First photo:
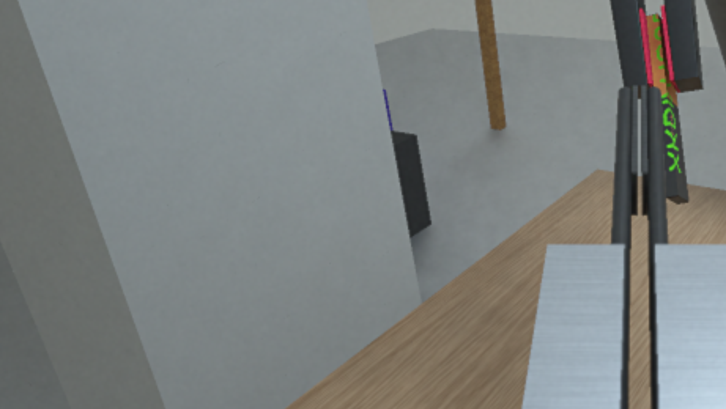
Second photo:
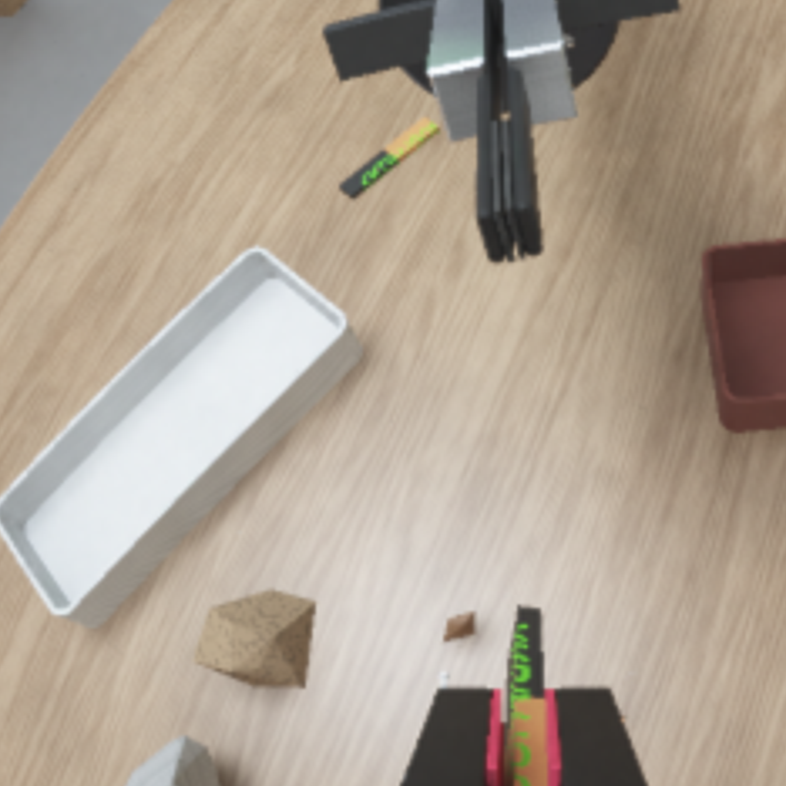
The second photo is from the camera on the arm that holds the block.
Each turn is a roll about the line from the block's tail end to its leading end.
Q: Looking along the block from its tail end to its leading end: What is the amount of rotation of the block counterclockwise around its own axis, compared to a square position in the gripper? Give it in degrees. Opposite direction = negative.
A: -9
